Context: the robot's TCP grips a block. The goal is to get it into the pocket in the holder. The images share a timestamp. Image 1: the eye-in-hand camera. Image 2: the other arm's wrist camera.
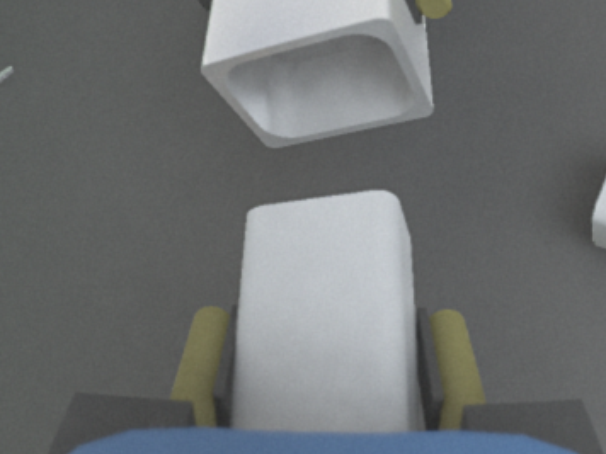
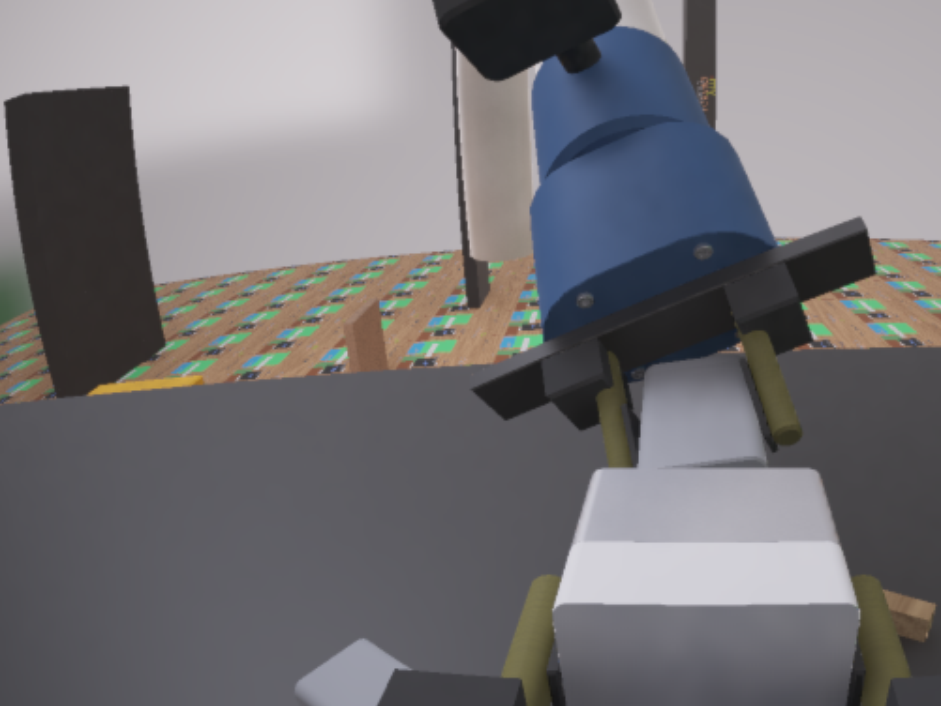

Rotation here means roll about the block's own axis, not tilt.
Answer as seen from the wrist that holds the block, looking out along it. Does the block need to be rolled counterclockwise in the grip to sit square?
No
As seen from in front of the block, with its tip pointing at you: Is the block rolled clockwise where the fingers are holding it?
Yes
